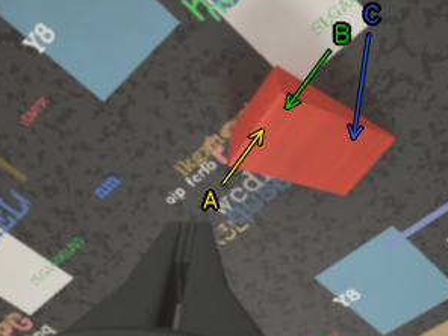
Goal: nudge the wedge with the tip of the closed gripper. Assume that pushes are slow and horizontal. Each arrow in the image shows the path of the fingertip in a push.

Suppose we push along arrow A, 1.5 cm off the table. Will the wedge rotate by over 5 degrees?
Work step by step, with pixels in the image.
The push goes from [223, 183] to [262, 130].
In the image, it goes mostly up.
The center of mass is at [298, 134].
The push's line passes left of the center of mass.
Pushing up, left of the center of mass, turns it clockwise.
Answer: Yes
